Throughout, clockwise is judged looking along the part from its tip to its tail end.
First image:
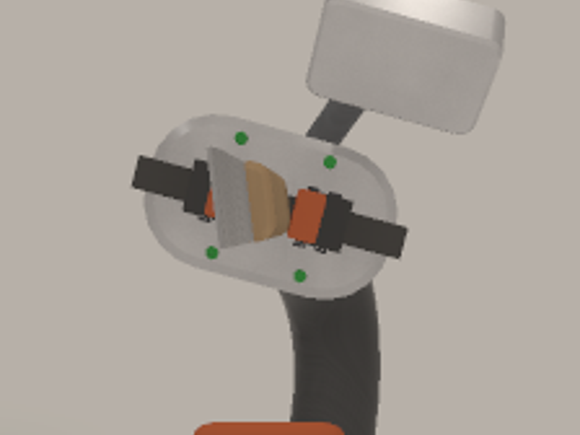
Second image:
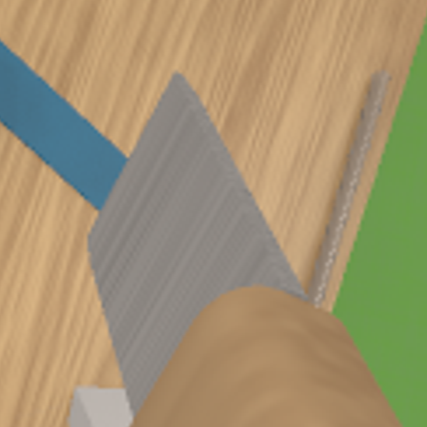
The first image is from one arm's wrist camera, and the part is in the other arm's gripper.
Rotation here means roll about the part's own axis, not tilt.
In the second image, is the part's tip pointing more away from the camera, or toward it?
Away

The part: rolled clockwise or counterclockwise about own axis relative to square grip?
Counterclockwise
